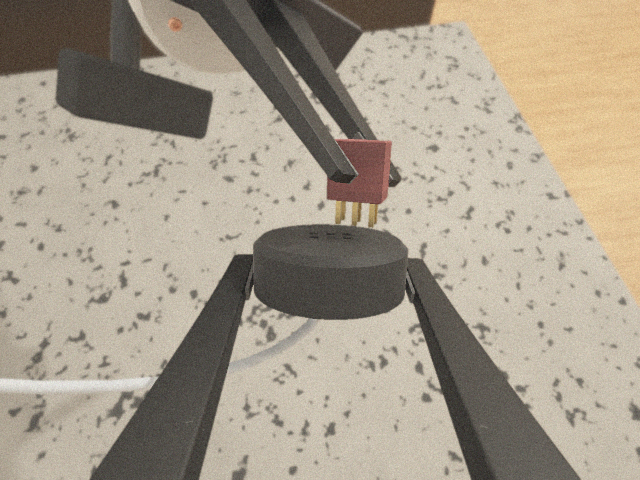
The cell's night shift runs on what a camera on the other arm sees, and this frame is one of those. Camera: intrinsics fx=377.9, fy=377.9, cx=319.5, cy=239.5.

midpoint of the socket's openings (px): (330, 235)
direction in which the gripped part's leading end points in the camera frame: [-0.03, 0.96, 0.29]
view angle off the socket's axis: 77°
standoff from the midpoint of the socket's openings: 0.004 m
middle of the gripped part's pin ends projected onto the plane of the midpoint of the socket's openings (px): (355, 237)
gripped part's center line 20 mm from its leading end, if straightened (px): (359, 156)

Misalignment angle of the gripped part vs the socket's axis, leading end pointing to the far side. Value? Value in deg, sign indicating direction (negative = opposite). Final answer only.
+3

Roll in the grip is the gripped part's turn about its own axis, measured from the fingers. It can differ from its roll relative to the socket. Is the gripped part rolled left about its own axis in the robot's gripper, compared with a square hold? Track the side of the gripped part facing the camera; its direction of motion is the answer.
no

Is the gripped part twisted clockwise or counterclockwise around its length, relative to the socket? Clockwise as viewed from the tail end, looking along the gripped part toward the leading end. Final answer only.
clockwise

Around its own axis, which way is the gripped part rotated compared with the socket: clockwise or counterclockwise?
clockwise

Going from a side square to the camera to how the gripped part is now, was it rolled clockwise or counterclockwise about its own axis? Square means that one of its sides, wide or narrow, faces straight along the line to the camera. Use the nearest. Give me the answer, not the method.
clockwise
